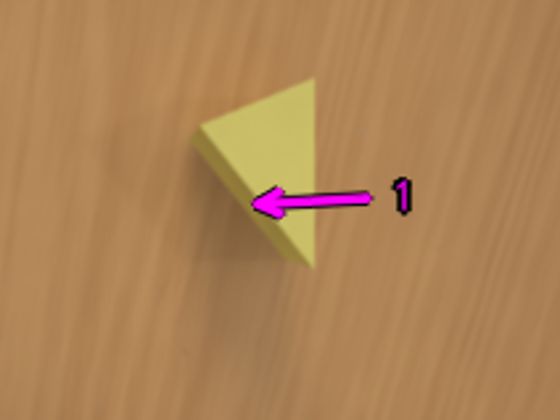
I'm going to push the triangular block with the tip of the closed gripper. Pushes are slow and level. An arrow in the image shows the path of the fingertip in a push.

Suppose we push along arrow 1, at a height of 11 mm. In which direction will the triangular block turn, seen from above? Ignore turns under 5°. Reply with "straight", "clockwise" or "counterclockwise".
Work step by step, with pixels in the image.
The push goes from (367, 198) to (258, 204).
In the image, it goes mostly left.
The center of mass is at (263, 163). Projected to the push's height, it's at (259, 165).
The push's line passes below the center of mass.
Pushing left, below the center of mass, turns it clockwise.
Answer: clockwise
